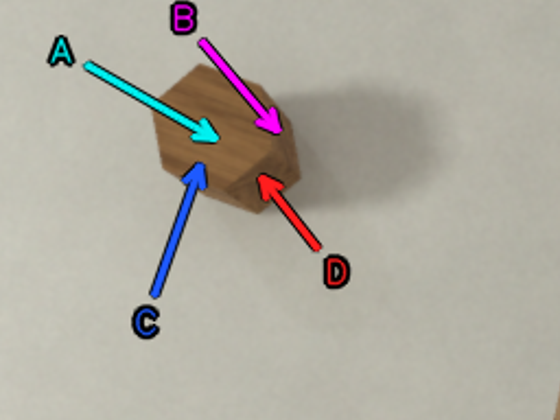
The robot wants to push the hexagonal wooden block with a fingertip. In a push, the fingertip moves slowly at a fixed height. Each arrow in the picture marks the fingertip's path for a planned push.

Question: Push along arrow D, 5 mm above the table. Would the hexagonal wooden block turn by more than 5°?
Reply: No
